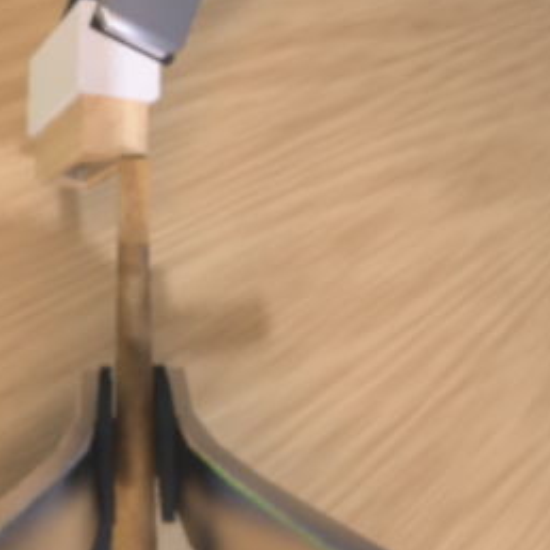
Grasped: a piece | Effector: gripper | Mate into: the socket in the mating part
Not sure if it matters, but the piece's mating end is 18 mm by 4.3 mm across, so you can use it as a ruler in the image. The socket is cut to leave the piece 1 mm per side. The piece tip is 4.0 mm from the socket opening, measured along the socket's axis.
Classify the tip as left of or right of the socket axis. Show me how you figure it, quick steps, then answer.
Tip at [132, 156], socket at [86, 172]
Gap along the axis ≈ 4.0 mm
Pushed straight in, it lands at [132, 130]
Its miss has a component of 45.1 px right
Scale that way ≈ 6.05 px/mm
Offset = 45.1 / 6.05 = 7.5 mm
So: Right

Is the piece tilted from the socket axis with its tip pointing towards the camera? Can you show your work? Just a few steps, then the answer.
If it were straight, the piece would be seen about 76° from end-on
It's seen about 93° from end-on
Its back end leans 93 - 76 = 17° away from the camera, so its tip points towards the camera
So: Yes

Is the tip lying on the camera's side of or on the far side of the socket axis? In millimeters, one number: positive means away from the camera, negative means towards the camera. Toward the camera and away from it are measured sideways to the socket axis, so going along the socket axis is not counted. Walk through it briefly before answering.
Tip at [132, 156], socket at [86, 172]
Gap along the axis ≈ 4.0 mm
Pushed straight in, it lands at [132, 130]
Its miss has a component of 42.4 px towards the camera
Scale that way ≈ 1.52 px/mm
Offset = 42.4 / 1.52 = 27.9 mm
So: -27.9

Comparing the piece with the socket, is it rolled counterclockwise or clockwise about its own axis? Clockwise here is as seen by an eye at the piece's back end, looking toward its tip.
Counterclockwise

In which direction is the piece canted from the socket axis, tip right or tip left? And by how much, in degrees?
1° left

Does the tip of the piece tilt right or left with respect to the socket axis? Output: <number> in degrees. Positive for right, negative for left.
-1
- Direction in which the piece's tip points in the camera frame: [-0.01, -0.98, -0.18]
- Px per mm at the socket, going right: 5.5
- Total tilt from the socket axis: 17°
